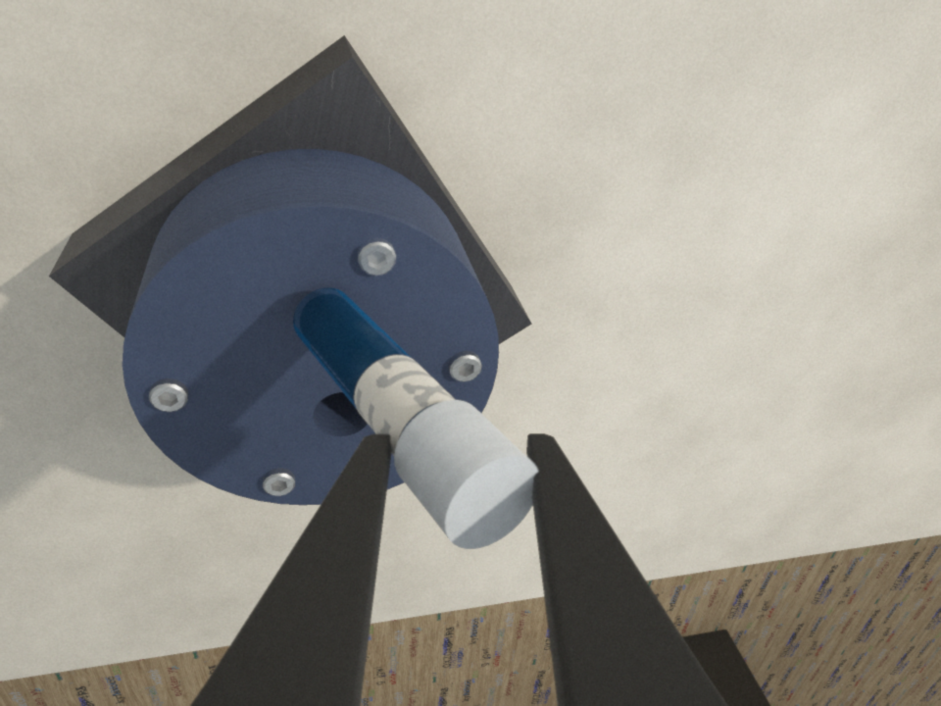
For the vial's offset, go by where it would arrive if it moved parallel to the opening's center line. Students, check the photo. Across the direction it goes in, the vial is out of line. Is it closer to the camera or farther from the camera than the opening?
Closer

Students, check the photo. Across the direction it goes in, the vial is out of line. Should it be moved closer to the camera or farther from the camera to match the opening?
Farther

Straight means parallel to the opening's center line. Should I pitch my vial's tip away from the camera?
No.

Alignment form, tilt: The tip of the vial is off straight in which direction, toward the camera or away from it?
The tip is off straight by 5° away from the camera.

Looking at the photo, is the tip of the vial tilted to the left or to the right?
To the left.

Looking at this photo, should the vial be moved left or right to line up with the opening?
It should be moved right.

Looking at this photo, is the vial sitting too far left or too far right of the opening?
It's sitting too far left.

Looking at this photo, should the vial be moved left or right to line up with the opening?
It should be moved right.
